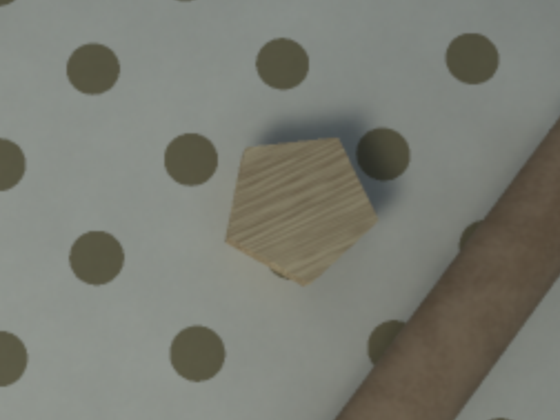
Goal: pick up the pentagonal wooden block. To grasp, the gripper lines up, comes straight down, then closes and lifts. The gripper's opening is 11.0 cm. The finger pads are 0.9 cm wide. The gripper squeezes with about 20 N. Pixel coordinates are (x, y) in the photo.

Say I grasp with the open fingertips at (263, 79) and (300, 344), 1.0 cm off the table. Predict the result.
It's held firmly, and lifts cleanly.
